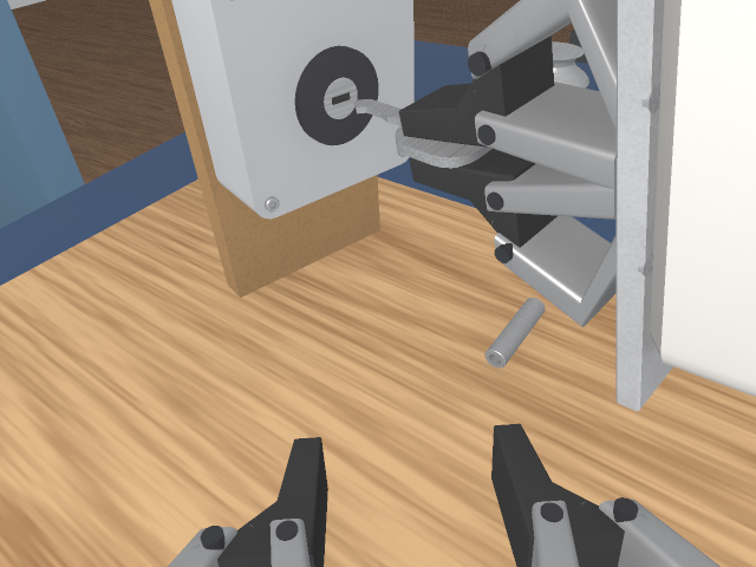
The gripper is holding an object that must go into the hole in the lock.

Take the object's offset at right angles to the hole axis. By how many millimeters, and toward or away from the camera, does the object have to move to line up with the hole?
2.3 mm toward the camera.

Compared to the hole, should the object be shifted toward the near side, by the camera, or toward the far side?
Toward the near side, 2.3 mm.

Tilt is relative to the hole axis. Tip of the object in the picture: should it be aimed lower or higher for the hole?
higher

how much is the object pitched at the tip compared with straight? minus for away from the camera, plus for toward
+6.8°
